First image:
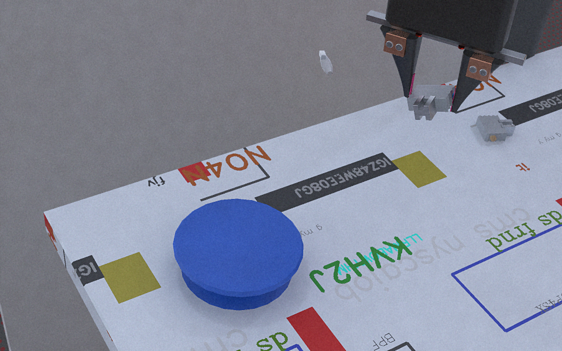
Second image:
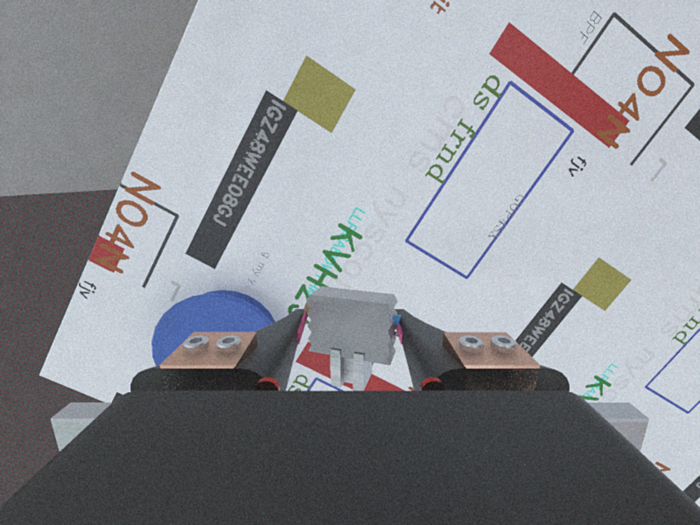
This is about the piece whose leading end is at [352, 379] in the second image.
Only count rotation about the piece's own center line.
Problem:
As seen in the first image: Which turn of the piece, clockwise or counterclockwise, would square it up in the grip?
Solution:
clockwise
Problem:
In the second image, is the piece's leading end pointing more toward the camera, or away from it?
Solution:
away
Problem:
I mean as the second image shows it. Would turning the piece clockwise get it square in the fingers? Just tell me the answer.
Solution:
no
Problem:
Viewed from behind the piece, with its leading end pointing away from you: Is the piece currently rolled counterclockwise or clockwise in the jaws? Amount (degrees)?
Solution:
19° clockwise
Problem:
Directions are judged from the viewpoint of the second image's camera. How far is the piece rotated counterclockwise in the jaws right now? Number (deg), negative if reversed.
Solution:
-19
